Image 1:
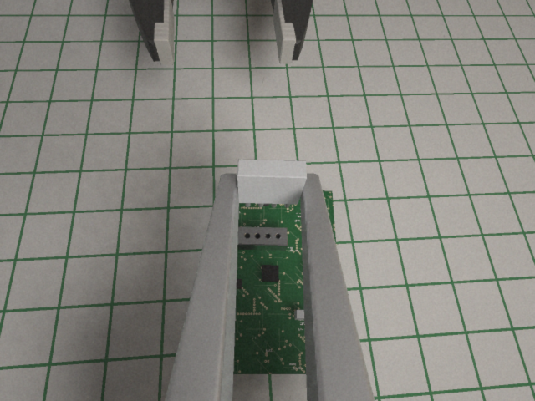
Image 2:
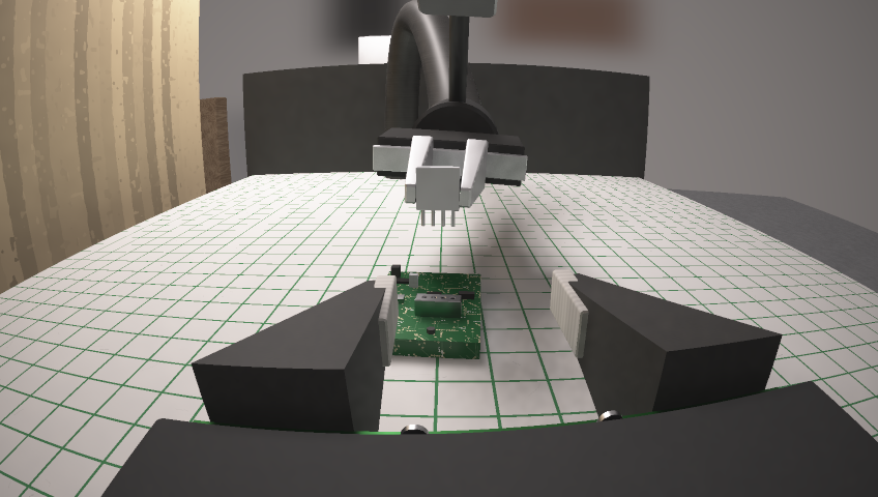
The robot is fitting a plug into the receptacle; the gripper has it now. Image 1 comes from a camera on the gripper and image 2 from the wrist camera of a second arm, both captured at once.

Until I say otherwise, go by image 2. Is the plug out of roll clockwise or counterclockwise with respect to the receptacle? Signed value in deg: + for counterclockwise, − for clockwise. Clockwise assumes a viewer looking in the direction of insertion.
0
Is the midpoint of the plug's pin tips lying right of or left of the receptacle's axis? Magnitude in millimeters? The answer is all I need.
left, 0.3 mm
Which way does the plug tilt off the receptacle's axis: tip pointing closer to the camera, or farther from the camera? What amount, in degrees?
0°
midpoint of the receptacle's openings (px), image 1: (262, 235)
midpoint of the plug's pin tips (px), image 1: (267, 205)
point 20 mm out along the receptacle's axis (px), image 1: (264, 222)
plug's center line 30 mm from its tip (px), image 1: (272, 168)
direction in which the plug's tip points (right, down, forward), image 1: [-0.06, 0.38, 0.92]
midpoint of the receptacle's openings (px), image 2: (438, 297)
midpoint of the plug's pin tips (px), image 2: (438, 226)
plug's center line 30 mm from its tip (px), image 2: (438, 167)
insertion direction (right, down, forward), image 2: [0.00, 0.95, 0.30]
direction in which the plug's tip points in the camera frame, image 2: [0.00, 0.95, 0.30]
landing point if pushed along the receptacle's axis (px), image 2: (437, 297)
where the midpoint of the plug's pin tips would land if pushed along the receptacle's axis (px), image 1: (263, 235)
